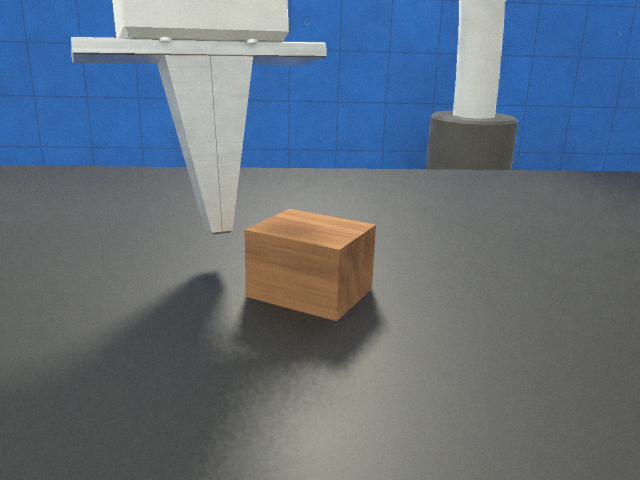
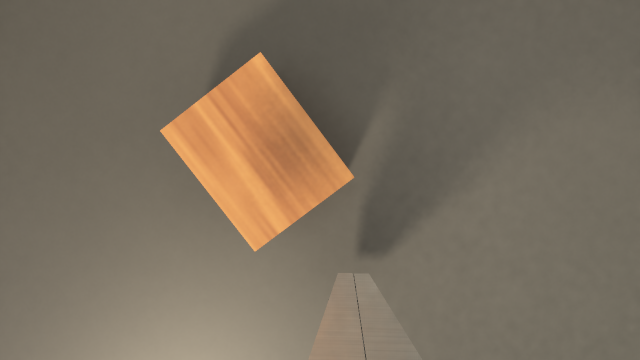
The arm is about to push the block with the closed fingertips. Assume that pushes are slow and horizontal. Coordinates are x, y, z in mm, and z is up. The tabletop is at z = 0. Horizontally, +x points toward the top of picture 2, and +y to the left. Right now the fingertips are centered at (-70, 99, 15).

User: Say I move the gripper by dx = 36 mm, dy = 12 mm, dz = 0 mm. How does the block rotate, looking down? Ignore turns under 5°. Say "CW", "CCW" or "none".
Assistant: CCW

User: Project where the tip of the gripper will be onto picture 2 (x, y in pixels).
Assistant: (309, 170)

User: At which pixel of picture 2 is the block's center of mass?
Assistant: (264, 152)

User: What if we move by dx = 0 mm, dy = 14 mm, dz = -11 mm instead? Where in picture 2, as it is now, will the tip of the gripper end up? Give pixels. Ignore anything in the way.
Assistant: (304, 280)
